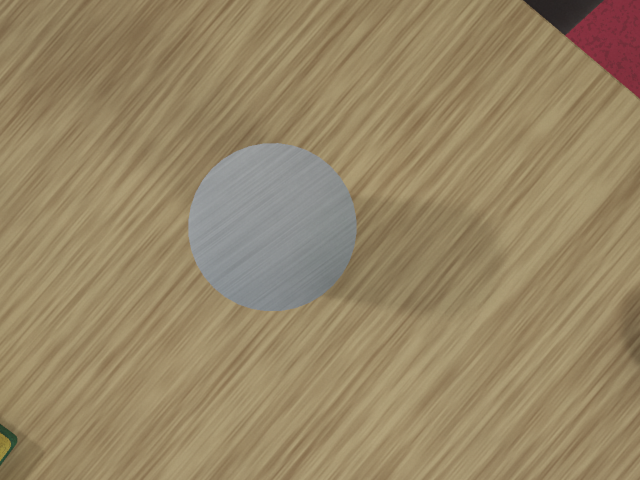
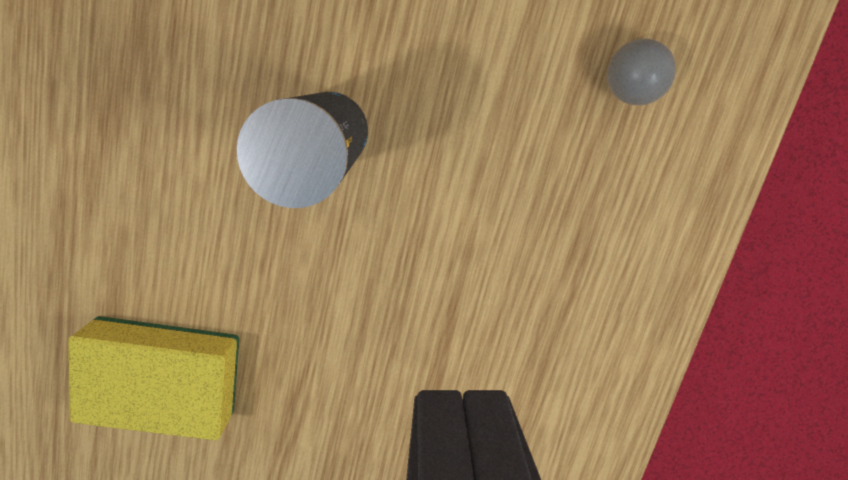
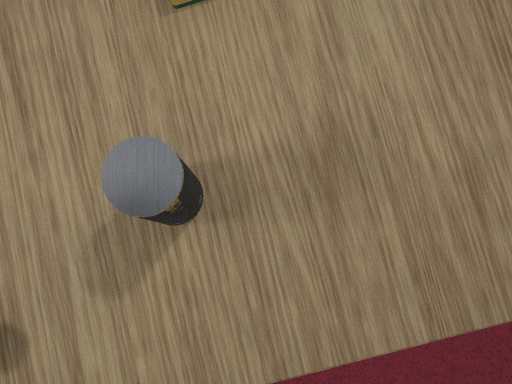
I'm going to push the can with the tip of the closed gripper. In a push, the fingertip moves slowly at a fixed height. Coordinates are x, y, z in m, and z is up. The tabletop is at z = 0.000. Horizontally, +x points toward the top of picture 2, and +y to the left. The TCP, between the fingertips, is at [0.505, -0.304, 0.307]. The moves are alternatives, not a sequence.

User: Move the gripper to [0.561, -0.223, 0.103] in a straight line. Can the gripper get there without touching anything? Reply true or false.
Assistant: false

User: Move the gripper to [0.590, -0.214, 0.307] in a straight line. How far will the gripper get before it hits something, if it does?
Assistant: All the way

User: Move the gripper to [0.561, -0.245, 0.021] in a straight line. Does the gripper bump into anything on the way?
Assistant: Yes

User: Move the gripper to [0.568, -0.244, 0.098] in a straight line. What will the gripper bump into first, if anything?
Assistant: The can
